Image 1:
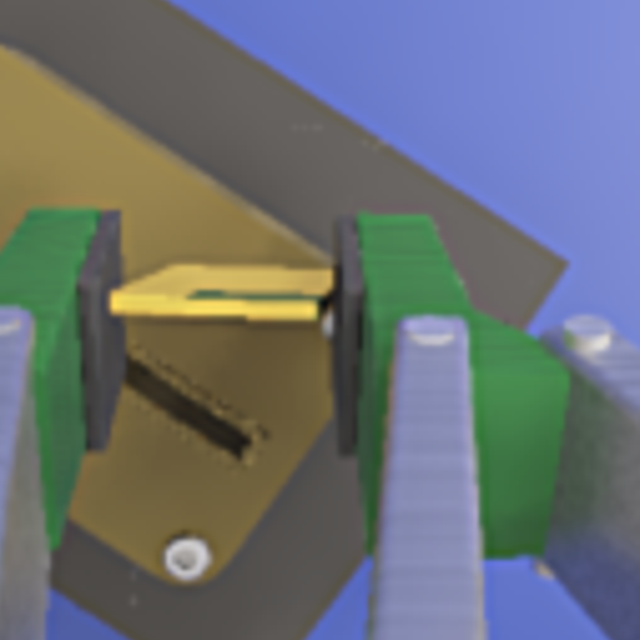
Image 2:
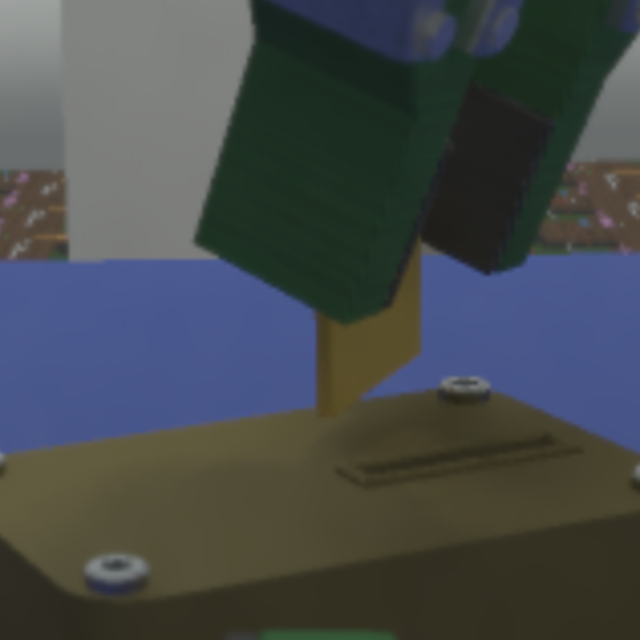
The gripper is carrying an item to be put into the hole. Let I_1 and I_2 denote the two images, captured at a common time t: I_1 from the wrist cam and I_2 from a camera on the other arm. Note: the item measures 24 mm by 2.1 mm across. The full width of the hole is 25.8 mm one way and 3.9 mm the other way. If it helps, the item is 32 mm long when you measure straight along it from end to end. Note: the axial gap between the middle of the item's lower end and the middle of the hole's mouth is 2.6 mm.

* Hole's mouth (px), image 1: x=169, y=399
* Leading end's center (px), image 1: x=260, y=275
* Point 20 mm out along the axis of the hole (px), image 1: x=146, y=427
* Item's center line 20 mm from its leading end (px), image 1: x=231, y=293
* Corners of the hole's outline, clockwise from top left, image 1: x=101, y=337, x=252, y=438, x=237, y=460, x=86, y=359
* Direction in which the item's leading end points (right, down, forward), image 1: [0.15, 0.02, 0.99]
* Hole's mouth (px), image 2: x=458, y=453
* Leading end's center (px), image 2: x=371, y=385
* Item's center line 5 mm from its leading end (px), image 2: x=370, y=347
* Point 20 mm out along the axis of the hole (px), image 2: x=462, y=287
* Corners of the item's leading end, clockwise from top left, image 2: x=317, y=416, x=407, y=352, x=421, y=355, x=332, y=419
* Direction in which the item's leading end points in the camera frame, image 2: [0.07, 0.92, 0.39]
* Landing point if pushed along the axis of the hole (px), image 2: x=370, y=405
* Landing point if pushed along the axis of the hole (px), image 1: x=261, y=273

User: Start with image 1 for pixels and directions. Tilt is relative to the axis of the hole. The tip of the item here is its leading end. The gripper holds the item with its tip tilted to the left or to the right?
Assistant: The tip is tilted to the right.

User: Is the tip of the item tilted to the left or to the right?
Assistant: The tip is tilted to the right.

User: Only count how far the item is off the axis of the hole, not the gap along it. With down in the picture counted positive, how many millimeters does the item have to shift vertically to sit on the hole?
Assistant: 18.1 mm

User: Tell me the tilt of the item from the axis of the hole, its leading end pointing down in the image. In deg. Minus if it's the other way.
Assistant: -2

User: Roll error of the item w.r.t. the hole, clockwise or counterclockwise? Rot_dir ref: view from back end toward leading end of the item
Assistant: Counterclockwise

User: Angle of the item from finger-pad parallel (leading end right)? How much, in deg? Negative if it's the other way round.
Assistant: 9

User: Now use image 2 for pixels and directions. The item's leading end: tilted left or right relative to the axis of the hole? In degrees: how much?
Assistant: 1 degree right
